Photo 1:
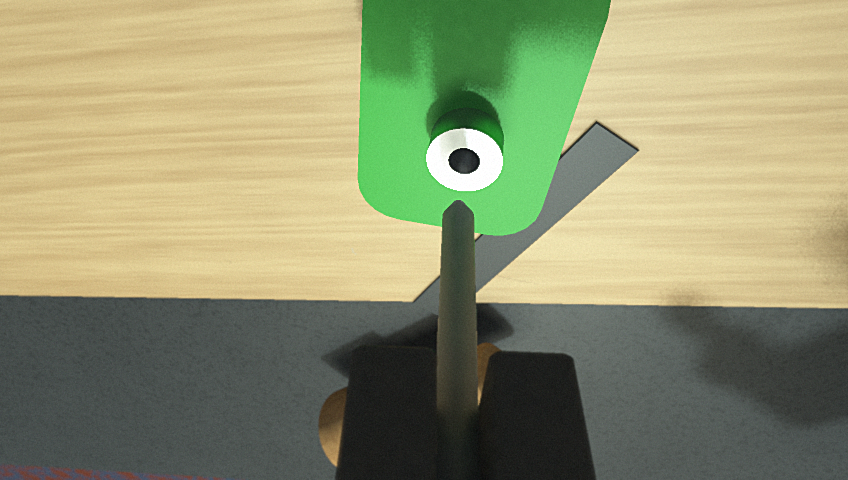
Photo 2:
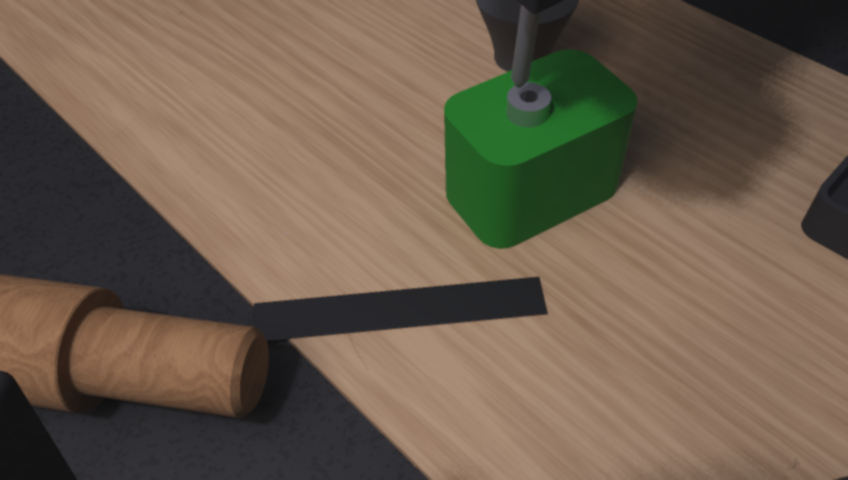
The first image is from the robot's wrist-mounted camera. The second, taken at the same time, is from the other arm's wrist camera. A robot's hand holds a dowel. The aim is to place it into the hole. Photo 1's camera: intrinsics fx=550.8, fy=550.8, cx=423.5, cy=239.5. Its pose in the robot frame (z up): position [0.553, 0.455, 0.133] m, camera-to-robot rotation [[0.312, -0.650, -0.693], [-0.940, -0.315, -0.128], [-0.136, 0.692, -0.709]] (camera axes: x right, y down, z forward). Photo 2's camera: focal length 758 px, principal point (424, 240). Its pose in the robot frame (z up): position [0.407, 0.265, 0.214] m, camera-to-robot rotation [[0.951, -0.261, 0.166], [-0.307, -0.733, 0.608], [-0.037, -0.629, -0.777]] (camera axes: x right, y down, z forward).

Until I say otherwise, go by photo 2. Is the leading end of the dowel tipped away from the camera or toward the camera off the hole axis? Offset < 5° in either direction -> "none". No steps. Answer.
none
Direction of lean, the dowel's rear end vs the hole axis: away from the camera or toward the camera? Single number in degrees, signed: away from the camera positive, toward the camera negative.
-3.6
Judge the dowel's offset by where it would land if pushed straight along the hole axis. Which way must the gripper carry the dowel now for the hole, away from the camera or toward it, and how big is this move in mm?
Away from the camera, 3.1 mm.
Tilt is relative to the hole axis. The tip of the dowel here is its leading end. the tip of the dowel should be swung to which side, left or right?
right
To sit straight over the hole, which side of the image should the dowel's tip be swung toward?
Right
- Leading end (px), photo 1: (458, 204)
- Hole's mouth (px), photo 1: (464, 161)
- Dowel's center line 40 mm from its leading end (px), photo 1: (456, 403)
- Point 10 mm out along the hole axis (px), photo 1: (459, 195)
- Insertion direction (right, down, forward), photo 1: [0.14, -0.69, 0.71]
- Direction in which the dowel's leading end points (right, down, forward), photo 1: [0.05, -0.70, 0.71]
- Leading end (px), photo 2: (518, 85)
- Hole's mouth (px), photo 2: (529, 96)
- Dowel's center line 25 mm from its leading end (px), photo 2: (528, 21)
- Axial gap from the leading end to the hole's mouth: 6.9 mm
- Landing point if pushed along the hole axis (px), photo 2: (517, 102)
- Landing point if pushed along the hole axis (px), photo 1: (461, 181)
